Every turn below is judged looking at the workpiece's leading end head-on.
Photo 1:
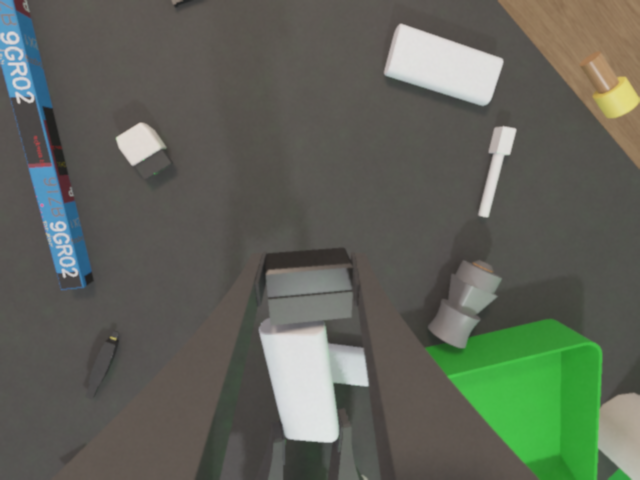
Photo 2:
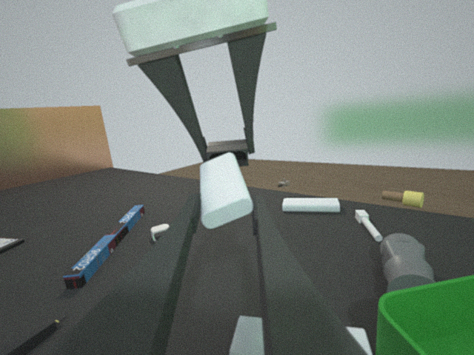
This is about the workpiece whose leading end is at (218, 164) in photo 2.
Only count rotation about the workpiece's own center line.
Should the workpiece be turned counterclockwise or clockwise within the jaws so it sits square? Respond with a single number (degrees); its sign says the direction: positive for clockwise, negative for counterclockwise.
-23

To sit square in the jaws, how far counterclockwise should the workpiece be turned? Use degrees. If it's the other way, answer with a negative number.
23
